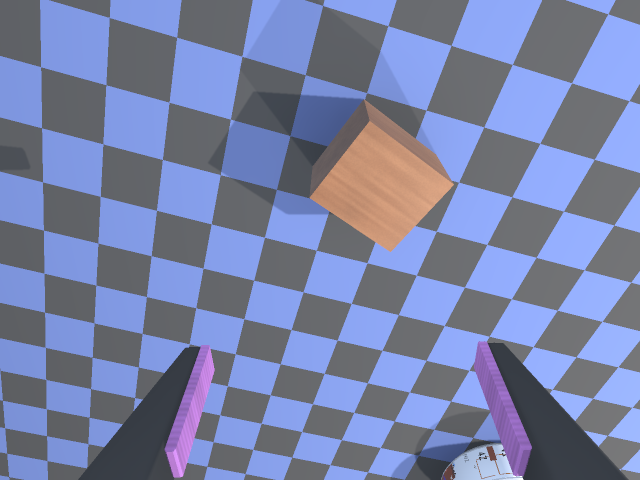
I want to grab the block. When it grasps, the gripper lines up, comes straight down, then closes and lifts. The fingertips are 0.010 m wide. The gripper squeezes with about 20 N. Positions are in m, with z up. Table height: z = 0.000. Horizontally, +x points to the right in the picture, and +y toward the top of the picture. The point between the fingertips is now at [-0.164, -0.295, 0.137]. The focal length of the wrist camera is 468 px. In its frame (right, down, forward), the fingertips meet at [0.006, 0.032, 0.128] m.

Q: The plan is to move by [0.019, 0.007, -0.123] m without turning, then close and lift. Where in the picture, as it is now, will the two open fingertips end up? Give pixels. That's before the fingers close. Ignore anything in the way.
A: [304, 172] and [450, 168]

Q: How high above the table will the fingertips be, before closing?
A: 0.014 m

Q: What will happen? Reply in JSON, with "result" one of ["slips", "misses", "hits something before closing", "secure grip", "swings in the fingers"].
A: {"result": "secure grip"}

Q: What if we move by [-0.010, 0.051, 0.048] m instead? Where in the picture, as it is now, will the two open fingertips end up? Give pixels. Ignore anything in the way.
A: [13, 327] and [559, 318]

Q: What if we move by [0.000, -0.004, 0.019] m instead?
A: [197, 422] and [493, 420]

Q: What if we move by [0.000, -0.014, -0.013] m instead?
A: [227, 360] and [457, 357]
